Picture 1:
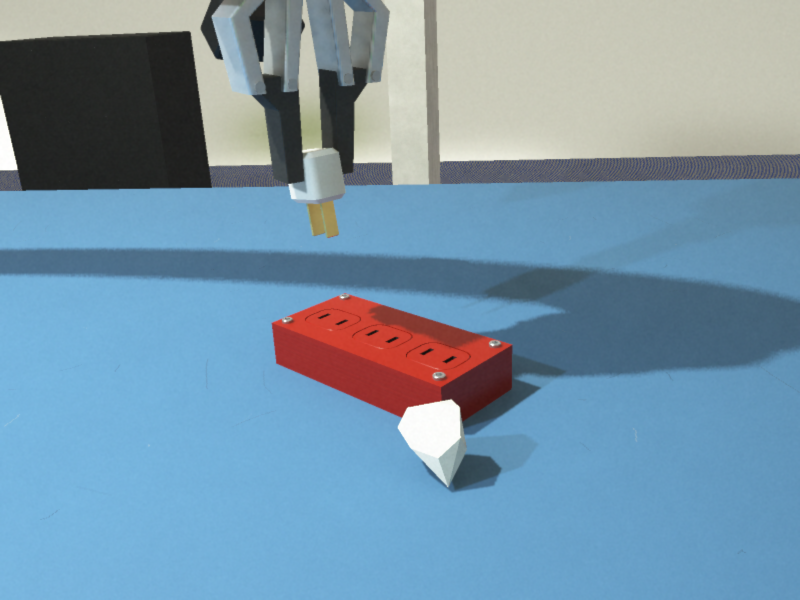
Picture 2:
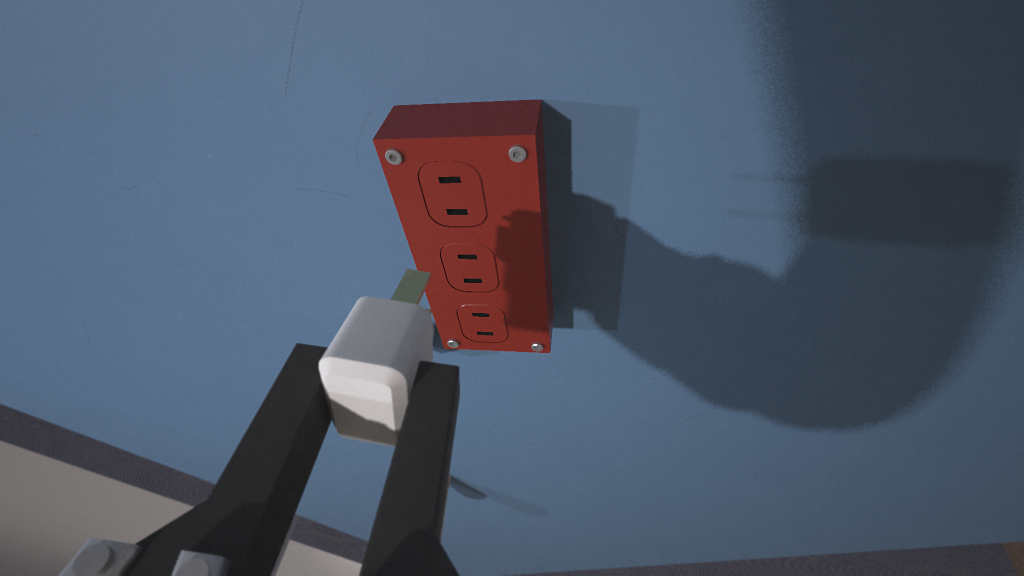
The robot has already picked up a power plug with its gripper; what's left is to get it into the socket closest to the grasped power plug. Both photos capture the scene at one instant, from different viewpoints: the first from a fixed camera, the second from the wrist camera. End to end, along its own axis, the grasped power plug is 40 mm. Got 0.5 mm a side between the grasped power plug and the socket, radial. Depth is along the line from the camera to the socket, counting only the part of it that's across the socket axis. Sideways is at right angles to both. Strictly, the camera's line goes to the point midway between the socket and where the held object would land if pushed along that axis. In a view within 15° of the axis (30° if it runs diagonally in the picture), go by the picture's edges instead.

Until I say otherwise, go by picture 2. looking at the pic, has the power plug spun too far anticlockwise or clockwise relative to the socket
clockwise

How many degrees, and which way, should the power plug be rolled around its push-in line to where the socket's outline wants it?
10° counterclockwise.

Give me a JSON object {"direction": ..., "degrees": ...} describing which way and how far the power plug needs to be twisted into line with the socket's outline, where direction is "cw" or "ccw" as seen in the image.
{"direction": "ccw", "degrees": 10}

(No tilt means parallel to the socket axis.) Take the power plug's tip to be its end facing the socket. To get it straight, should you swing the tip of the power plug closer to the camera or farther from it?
closer

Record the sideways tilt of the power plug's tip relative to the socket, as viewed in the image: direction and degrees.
Right, 4°
